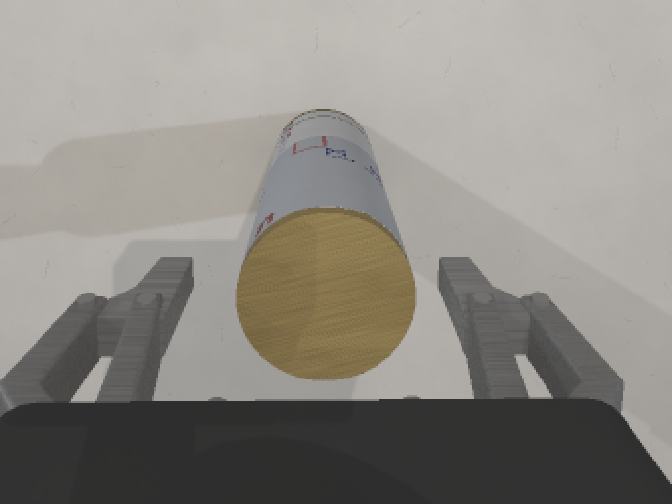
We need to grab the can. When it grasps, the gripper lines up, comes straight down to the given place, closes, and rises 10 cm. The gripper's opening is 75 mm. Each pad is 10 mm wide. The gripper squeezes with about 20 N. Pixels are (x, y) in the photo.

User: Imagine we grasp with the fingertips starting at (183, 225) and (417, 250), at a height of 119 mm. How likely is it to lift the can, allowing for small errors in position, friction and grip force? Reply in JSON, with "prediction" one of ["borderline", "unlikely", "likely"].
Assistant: {"prediction": "borderline"}
